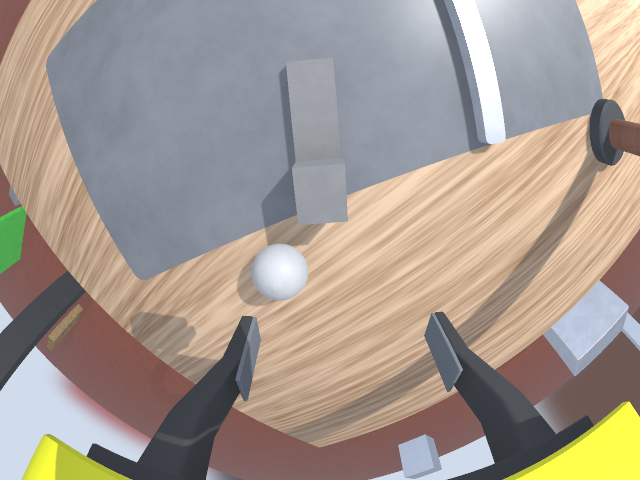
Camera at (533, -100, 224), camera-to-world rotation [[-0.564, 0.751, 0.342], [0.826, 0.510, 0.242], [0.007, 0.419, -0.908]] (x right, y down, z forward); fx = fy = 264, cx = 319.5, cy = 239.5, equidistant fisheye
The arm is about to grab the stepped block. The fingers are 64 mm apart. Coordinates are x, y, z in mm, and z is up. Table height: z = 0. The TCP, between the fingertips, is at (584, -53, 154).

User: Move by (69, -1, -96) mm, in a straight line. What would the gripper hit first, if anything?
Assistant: Nothing

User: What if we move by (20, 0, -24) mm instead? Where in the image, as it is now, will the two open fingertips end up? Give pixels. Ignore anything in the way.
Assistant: (249, 318) and (381, 318)

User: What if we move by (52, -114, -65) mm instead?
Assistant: (108, 221) and (181, 217)

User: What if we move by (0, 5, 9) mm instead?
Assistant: (266, 352) and (442, 345)

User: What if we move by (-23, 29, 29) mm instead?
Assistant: (370, 392) and (537, 358)
